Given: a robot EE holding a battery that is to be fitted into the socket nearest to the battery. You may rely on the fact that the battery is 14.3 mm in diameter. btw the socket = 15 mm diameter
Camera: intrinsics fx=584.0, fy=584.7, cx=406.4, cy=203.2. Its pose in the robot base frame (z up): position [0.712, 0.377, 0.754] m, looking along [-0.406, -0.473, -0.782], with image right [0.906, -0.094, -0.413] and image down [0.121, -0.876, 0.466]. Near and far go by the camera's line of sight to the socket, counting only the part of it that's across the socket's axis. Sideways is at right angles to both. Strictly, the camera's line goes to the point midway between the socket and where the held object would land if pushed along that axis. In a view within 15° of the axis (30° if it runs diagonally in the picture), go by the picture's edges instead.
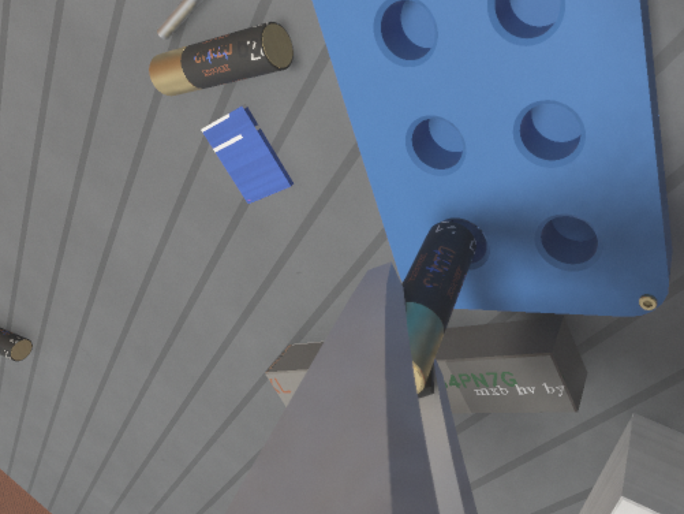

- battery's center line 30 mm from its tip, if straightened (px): [408, 305]

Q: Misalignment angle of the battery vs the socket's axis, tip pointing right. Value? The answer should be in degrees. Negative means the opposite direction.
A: -7

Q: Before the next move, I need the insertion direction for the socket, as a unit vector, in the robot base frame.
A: [0.00, 0.00, -1.00]
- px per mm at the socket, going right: 3.5
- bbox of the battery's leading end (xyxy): [427, 220, 476, 261]

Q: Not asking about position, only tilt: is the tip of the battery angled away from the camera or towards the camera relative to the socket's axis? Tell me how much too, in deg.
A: 0°
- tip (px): [451, 241]

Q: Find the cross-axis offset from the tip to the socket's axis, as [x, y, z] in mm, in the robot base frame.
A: [1.0, -3.4, 0.0]
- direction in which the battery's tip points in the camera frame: [0.32, -0.53, 0.79]

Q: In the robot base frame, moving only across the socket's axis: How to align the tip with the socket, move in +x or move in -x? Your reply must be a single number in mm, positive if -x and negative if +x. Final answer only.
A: -1.0

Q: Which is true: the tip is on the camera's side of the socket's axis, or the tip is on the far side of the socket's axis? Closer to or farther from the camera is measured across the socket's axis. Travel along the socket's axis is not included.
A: camera's side

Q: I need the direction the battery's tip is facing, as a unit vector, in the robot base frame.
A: [-0.10, 0.06, -0.99]
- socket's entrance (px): [460, 244]
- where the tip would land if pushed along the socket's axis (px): [456, 234]

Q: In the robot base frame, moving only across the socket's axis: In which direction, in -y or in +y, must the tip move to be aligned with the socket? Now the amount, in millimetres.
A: -y, 3.4 mm
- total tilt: 7°
